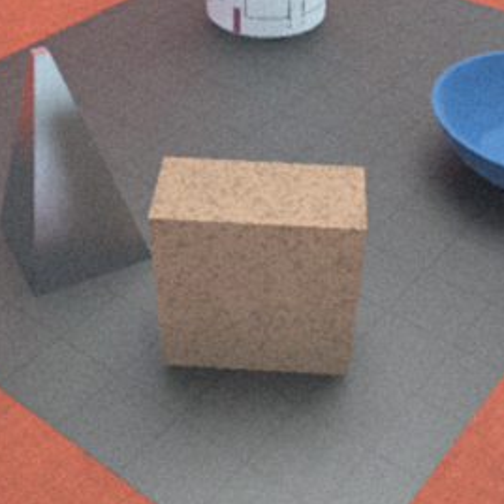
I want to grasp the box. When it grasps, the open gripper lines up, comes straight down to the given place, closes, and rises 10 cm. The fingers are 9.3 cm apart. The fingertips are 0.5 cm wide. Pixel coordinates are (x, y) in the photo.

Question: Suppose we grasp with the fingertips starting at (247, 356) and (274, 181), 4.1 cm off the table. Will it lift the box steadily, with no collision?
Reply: Yes.
